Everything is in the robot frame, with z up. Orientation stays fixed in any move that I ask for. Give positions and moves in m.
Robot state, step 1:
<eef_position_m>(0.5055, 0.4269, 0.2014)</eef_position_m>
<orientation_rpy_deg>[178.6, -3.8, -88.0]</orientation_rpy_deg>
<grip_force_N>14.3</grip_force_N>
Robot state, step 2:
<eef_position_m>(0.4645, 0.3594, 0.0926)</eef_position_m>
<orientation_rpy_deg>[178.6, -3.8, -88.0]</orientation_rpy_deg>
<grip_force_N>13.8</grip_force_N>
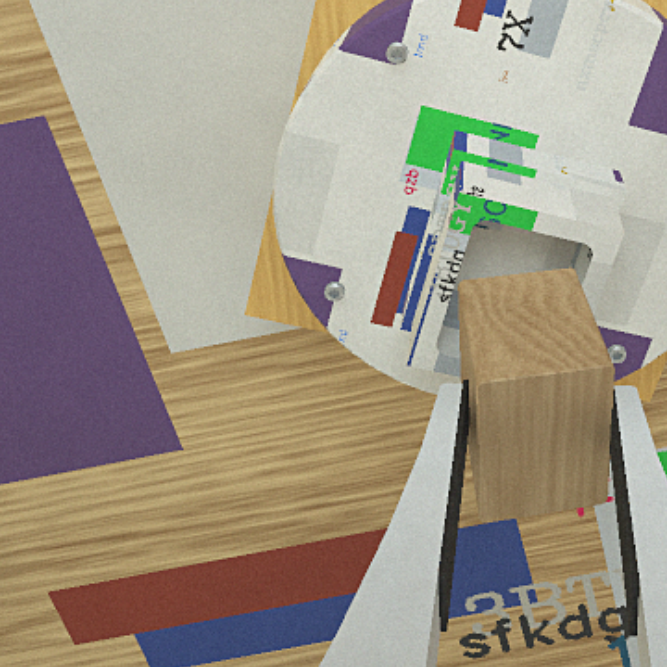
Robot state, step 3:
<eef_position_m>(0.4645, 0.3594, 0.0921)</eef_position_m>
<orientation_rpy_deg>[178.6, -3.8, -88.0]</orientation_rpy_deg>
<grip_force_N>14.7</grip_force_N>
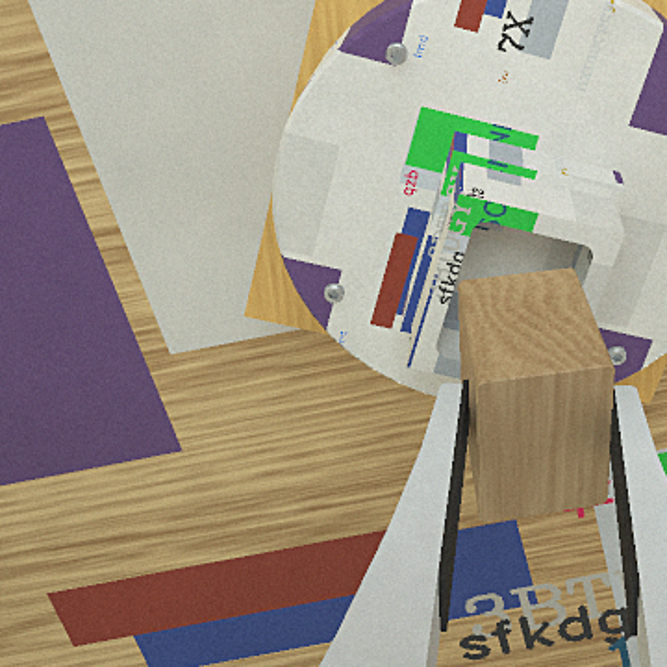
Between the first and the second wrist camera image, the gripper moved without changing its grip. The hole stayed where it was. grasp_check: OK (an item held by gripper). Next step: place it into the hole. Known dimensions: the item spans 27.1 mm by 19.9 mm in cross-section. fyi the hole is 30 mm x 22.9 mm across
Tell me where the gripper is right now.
(0.4645, 0.3594, 0.0921)

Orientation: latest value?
[178.6, -3.8, -88.0]

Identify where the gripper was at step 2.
(0.4645, 0.3594, 0.0926)
